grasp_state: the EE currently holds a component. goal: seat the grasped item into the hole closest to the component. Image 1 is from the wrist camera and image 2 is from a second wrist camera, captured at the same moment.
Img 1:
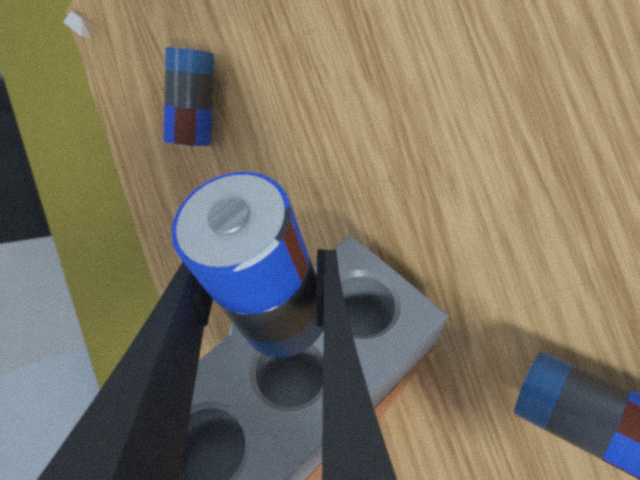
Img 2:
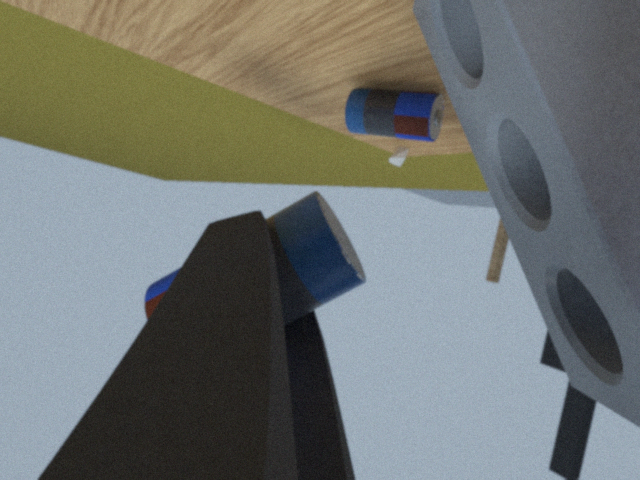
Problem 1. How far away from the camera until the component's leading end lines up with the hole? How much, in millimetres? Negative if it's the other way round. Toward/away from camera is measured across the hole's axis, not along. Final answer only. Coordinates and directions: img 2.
0
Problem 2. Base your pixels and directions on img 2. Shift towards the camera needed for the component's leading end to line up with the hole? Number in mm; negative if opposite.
0
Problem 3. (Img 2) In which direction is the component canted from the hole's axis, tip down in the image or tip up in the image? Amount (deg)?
up, 7°
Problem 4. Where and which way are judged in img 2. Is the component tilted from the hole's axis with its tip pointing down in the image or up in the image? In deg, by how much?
up, 7°
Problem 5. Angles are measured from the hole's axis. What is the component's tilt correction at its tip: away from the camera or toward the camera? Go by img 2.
The tip needs 6° away from the camera.
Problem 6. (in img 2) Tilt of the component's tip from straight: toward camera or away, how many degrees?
Toward, 6°
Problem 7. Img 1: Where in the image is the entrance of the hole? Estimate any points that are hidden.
x=290, y=369
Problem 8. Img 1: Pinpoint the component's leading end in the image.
x=284, y=315
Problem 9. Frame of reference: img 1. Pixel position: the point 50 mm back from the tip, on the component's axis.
x=229, y=217
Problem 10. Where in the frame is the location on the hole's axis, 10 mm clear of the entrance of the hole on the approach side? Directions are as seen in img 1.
x=288, y=359
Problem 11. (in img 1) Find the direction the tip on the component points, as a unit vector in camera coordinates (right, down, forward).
[0.17, 0.54, 0.83]
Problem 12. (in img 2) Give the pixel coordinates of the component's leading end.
x=342, y=235
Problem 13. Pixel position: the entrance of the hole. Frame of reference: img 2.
x=516, y=173
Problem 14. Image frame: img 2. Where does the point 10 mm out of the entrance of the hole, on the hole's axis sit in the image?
x=477, y=189
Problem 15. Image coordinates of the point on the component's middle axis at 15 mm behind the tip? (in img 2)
x=290, y=264
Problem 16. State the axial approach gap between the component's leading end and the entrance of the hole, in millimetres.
45 mm
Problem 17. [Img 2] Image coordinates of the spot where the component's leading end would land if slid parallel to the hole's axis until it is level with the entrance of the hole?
x=513, y=166
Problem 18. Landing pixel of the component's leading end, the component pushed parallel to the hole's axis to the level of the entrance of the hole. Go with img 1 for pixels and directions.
x=293, y=365
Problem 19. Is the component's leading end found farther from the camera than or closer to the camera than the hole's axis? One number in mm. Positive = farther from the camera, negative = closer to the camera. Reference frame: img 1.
+1
